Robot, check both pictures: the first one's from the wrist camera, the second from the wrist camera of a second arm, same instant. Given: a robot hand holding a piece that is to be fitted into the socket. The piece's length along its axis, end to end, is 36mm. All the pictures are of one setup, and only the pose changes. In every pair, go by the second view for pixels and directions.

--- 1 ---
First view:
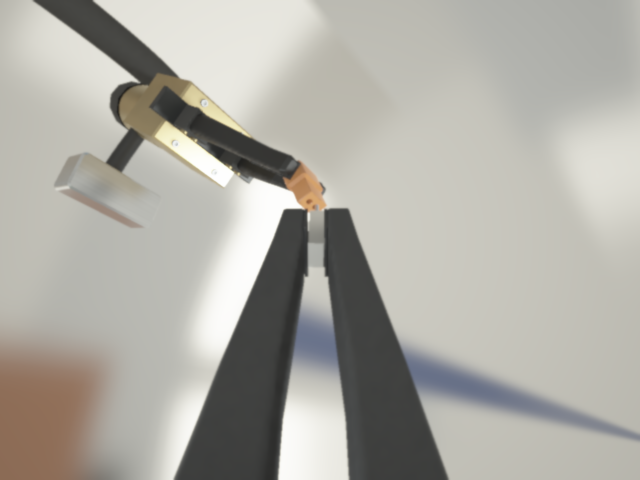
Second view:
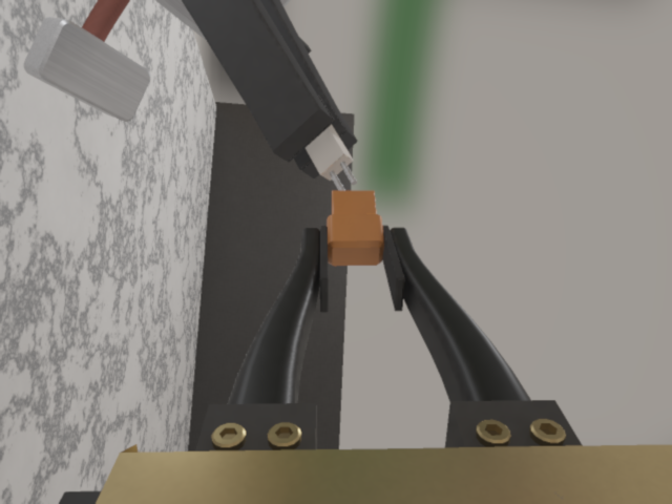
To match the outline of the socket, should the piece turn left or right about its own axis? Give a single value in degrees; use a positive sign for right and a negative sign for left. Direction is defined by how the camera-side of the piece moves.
38.6
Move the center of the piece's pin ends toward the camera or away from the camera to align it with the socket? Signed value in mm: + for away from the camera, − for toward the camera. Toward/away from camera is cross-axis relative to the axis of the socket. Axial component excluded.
-1
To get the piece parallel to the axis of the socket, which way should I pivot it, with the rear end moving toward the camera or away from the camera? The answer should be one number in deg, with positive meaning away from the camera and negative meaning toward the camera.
6.7
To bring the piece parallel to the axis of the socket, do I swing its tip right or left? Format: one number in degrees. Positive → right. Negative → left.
-22.4
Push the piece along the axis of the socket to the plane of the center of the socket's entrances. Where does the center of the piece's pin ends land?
(349, 201)

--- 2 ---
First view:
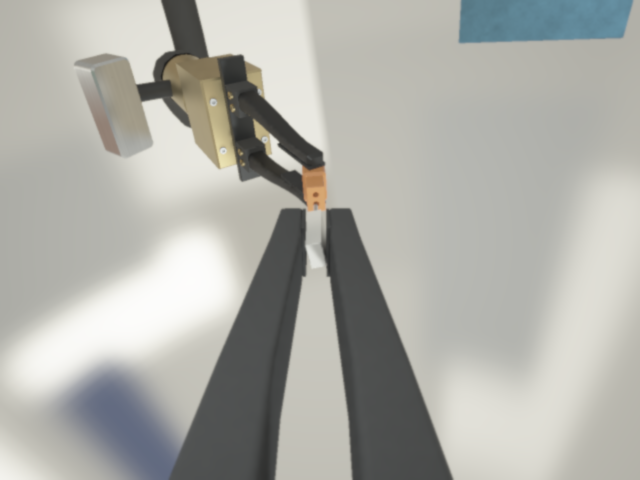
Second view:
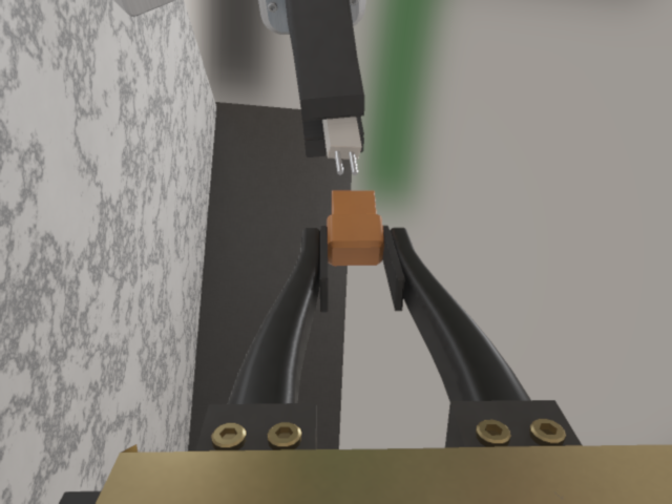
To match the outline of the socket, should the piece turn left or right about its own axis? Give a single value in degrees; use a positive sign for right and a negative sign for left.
-9.1
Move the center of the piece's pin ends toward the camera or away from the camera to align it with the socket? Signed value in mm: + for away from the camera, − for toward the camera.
0
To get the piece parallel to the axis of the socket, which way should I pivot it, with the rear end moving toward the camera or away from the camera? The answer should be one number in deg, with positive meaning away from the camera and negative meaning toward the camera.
3.2
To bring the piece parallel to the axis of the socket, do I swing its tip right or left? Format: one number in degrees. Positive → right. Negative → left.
-4.6
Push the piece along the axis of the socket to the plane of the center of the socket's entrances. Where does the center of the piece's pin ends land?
(348, 198)

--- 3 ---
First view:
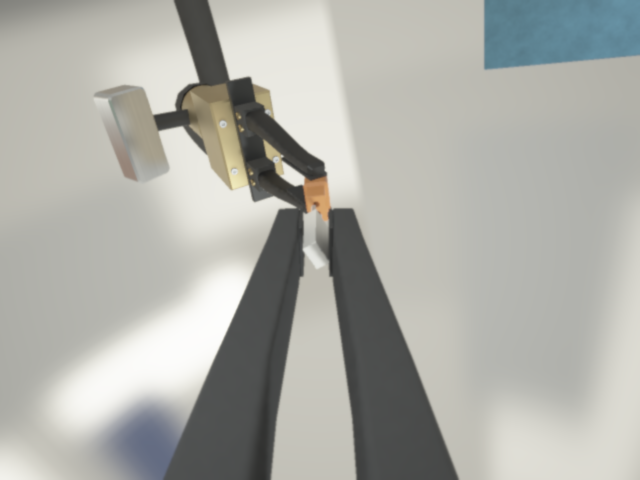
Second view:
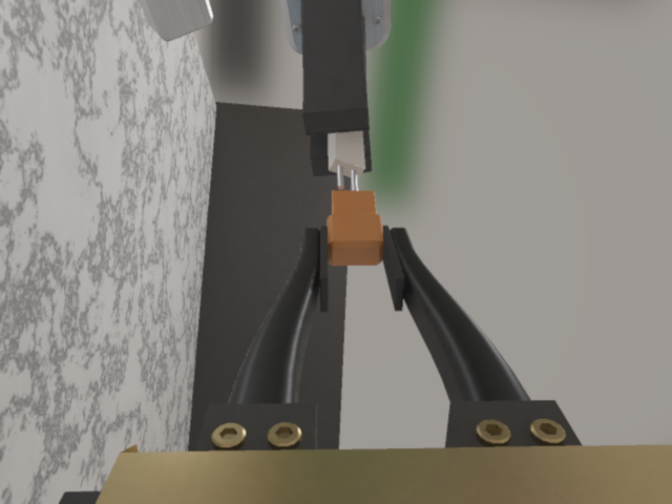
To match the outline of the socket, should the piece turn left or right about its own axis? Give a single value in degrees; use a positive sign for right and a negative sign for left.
-23.8
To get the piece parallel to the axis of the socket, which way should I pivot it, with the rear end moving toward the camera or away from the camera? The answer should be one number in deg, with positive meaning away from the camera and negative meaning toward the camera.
0.0
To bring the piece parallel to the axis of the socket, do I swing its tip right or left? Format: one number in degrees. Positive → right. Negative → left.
0.0
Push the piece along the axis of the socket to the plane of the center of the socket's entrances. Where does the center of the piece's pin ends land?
(348, 199)

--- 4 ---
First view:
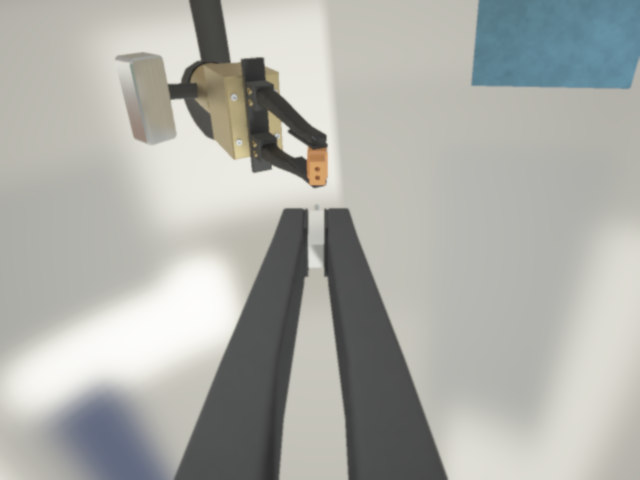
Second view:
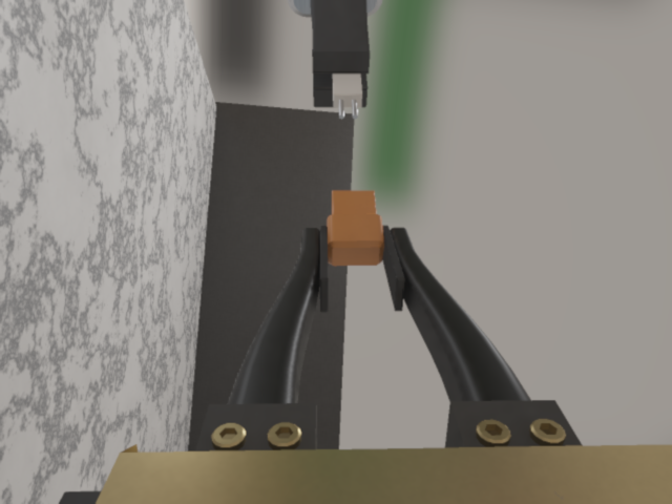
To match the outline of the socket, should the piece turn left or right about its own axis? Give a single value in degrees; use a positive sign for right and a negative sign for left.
0.0
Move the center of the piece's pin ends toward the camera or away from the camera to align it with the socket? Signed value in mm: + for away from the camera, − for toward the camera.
0
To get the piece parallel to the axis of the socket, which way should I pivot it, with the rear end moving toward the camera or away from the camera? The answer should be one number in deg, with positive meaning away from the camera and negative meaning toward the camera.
0.0
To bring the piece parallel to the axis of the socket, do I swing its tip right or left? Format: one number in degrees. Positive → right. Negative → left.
0.0
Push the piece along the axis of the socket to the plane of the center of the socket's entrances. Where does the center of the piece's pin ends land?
(352, 199)

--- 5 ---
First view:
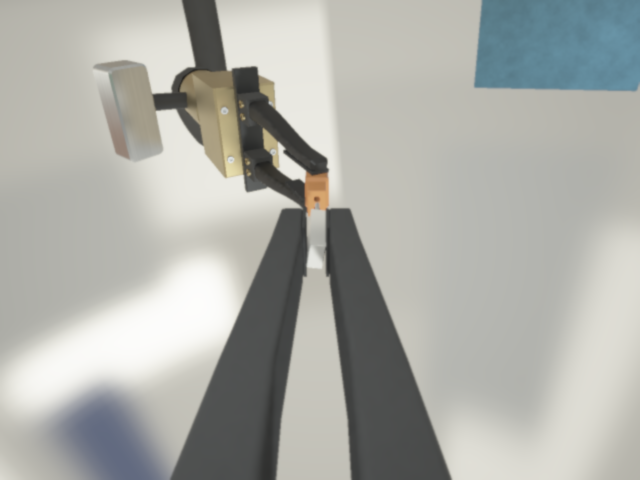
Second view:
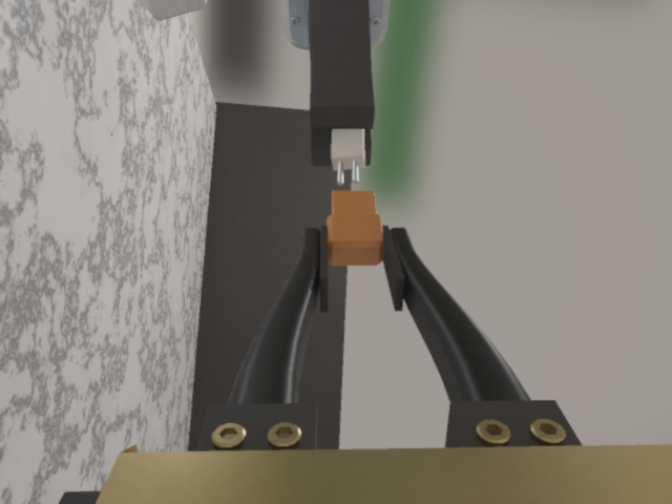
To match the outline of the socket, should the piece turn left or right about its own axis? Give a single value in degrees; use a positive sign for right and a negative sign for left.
8.9
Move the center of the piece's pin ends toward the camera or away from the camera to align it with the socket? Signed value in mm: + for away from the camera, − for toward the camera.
0
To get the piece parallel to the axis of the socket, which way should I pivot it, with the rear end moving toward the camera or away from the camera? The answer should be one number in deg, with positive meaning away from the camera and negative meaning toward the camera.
-0.2
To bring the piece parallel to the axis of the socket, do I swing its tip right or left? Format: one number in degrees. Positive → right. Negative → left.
2.3
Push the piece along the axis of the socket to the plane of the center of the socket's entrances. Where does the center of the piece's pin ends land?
(348, 199)
